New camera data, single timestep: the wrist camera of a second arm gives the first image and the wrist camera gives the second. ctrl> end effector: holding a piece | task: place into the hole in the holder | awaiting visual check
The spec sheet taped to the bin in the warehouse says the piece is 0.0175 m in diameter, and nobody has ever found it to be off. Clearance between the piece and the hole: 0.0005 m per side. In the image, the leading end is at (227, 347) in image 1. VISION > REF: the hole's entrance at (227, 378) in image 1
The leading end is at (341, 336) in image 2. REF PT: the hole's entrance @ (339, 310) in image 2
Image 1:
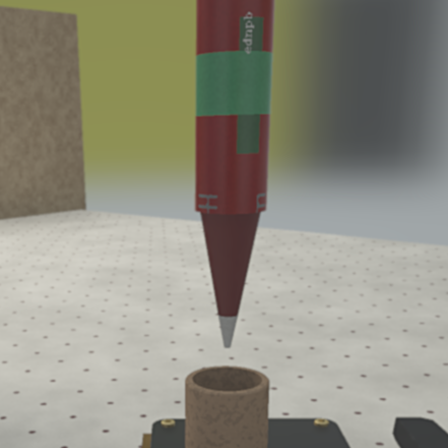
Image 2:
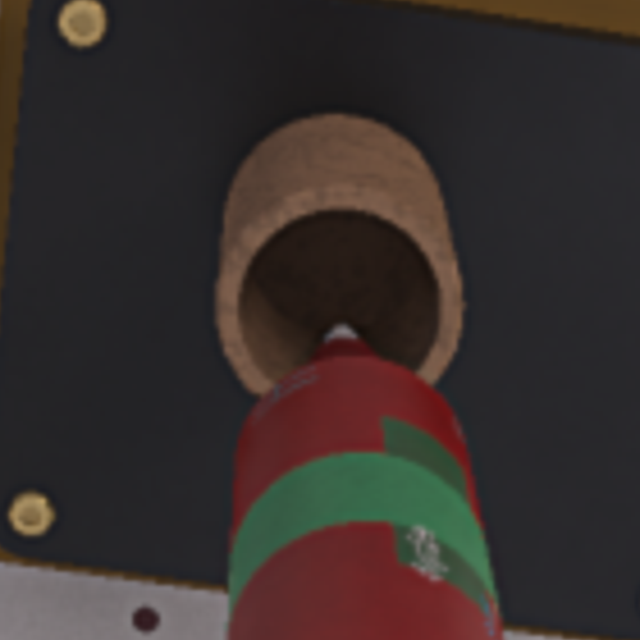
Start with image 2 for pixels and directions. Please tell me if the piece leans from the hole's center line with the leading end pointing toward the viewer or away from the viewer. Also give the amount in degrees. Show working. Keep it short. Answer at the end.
Leading end at (341, 336)
50 mm back along its center line: (356, 539)
If it were straight, that would be at (353, 535)
The difference has a component of 4.6 px away from the viewer
At about 13.52 px/mm, that's 4.6 / 13.52 = 0.3 mm
Its back end leans asin(0.3 / 50) = 0° that way
=> 0°

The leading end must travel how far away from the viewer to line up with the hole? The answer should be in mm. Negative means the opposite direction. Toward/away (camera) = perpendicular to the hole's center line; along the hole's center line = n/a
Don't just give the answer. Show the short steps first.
Image 2: leading end at (341, 336), hole at (339, 310)
Image 1: leading end at (227, 347), hole at (227, 378)
Let g be the gap along the axis, d the offset away from image 2's camera, and s the offset to the right in image 2
s ≈ 0.0 mm
In image 2 it looks 2.2 mm out along the axis: 0.26 g + 0.96 d = 2.2
In image 1 it looks 8.3 mm out along the axis: 0.94 g + 0.1 d + 0.33 s = 8.3
Solving: g = 8.8 mm, d = -0.1 mm
=> +0.1
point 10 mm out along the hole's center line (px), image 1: (227, 342)
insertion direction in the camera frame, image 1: [0.03, 0.95, 0.32]
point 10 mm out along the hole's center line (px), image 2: (341, 341)
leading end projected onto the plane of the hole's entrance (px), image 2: (339, 309)
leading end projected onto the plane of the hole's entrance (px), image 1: (226, 378)

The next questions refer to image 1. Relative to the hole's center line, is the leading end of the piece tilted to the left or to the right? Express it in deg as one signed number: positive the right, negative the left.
0
